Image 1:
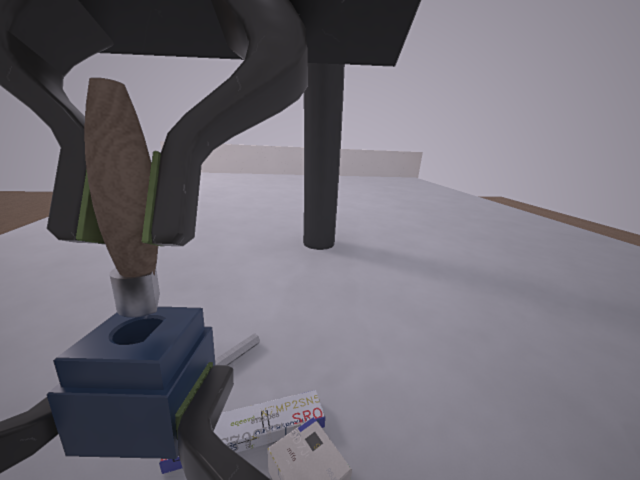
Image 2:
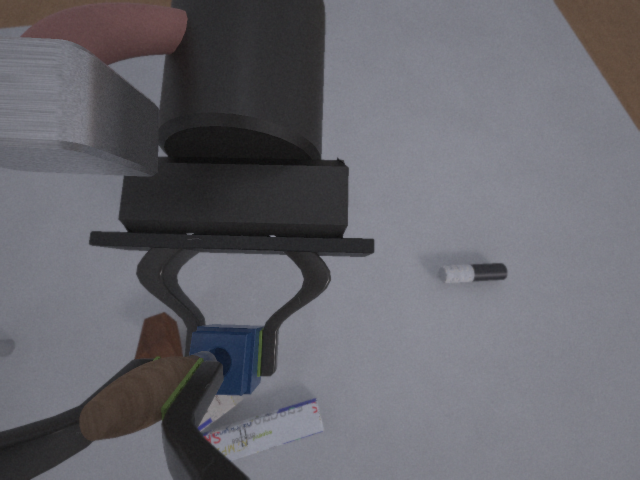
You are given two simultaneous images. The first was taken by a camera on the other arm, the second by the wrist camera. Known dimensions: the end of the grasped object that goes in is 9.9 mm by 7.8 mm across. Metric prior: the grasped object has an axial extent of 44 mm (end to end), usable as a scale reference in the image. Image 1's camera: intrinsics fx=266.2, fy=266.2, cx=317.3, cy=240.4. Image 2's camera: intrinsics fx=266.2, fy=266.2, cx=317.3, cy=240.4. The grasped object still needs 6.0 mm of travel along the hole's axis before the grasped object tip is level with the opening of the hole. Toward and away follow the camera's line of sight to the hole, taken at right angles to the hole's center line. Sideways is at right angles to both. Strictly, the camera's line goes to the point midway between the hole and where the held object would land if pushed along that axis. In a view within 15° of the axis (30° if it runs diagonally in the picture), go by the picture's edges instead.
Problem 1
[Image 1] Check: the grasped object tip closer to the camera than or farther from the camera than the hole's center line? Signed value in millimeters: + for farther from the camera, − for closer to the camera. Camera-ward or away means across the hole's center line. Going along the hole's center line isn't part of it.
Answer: -1
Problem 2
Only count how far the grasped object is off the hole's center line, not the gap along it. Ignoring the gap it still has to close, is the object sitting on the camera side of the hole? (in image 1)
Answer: Yes
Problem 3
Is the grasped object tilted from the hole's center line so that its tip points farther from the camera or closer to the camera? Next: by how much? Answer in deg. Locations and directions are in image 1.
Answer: 0.0 deg
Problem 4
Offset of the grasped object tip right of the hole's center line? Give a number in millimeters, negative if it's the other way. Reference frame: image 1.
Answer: 2
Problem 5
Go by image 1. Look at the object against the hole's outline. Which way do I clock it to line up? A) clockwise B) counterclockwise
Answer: A
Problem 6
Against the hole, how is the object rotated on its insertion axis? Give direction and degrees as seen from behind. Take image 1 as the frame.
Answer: Anticlockwise 25.0°
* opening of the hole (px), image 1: (139, 328)
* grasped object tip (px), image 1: (144, 305)
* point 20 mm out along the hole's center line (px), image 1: (125, 245)
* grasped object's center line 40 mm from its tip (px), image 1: (112, 109)
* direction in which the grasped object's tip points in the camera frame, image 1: [-0.04, 0.96, 0.28]
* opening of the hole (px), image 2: (215, 363)
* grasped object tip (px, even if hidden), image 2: (203, 366)
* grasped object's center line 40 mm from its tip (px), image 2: (112, 411)
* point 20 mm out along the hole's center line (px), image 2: (188, 377)
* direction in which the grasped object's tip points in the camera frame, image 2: [0.02, 0.24, 0.97]
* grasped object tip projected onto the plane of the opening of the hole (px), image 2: (210, 362)
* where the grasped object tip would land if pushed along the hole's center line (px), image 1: (148, 329)
